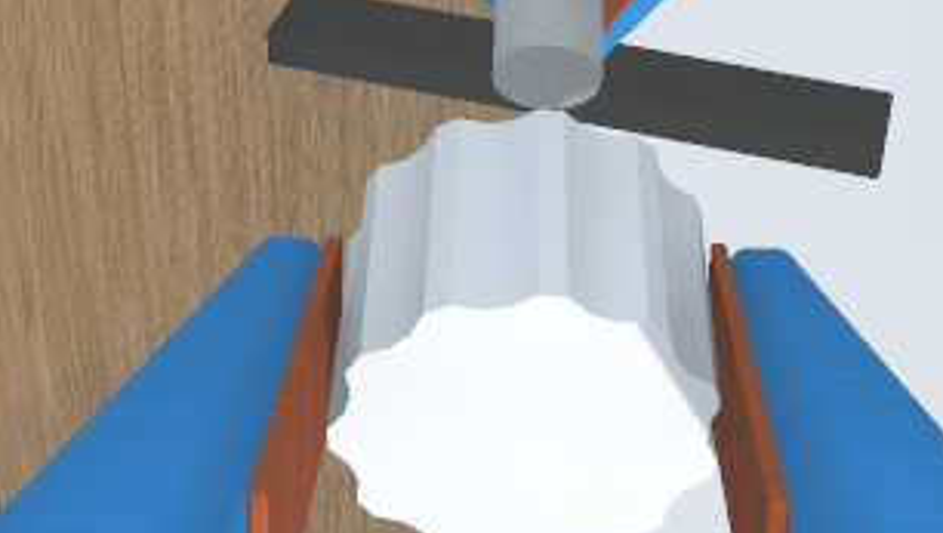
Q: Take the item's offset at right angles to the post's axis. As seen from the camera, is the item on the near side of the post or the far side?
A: far
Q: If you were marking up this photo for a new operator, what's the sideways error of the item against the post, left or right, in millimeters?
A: Left, 1.0 mm
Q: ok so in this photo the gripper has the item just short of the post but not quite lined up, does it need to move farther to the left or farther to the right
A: farther to the right
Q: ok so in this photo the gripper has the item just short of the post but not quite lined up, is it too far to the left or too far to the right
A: too far to the left
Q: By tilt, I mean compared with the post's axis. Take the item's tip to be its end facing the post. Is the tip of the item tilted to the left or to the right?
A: The tip is tilted to the left.
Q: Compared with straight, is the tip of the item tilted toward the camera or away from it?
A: The tip is tilted 15° away from the camera.
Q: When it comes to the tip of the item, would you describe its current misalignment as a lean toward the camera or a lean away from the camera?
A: Away
